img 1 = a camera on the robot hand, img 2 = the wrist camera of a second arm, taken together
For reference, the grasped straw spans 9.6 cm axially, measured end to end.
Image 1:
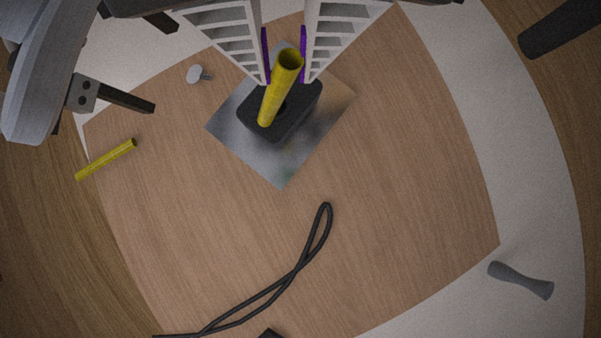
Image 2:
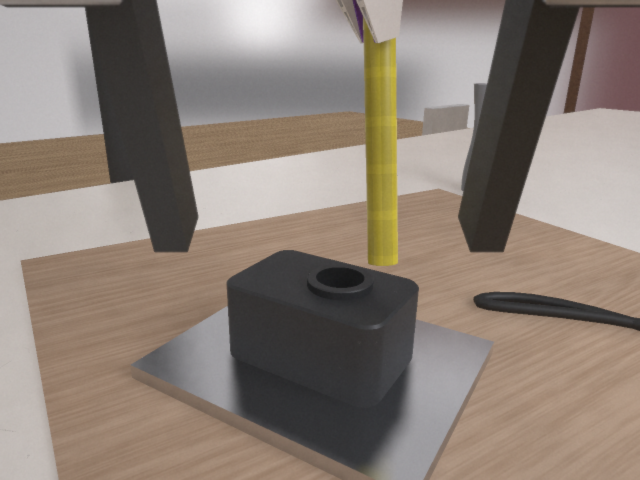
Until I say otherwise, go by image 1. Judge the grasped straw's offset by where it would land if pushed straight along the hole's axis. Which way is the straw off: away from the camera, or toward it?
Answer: toward

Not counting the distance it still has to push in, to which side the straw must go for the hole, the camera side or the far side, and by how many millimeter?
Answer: To the far side, 12 mm.

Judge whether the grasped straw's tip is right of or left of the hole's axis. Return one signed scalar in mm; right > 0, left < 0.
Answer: -11

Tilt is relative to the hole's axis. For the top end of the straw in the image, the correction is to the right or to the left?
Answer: left

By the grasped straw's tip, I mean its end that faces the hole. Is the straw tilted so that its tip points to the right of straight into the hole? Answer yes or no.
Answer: no
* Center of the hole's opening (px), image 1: (274, 104)
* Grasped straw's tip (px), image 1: (264, 119)
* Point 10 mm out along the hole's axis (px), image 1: (274, 100)
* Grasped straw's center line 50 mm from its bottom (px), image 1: (273, 97)
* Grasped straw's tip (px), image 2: (382, 262)
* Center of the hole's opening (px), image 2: (340, 277)
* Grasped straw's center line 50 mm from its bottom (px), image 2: (380, 122)
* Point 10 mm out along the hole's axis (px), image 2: (341, 252)
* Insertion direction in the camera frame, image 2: [-0.02, 0.93, 0.36]
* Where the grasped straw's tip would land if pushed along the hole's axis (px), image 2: (381, 283)
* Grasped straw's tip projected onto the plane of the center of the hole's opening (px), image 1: (265, 122)

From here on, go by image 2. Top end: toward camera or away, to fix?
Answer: toward

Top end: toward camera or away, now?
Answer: away
